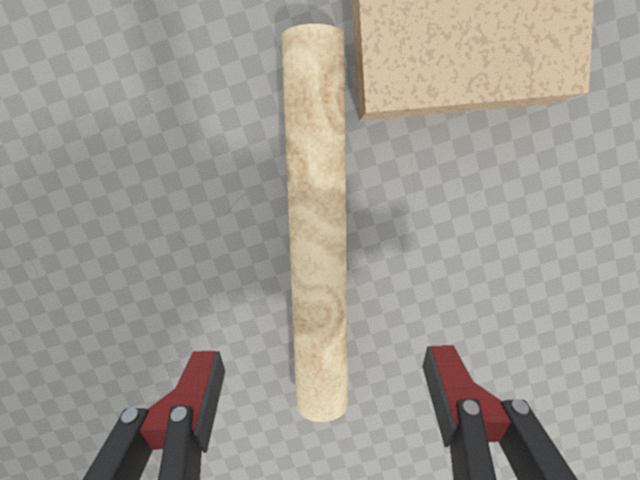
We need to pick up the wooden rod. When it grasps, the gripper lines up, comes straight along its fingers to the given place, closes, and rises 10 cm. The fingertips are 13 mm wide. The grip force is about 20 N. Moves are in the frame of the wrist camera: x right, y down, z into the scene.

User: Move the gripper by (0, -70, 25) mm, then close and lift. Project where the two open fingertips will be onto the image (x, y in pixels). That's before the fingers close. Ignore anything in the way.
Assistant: (237, 186) and (406, 182)

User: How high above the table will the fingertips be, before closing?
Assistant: 31 mm

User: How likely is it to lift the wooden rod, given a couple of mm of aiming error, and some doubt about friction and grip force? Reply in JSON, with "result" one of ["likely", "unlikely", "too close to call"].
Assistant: {"result": "unlikely"}

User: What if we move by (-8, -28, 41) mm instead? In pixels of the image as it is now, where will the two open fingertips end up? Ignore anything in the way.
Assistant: (229, 276) and (384, 273)
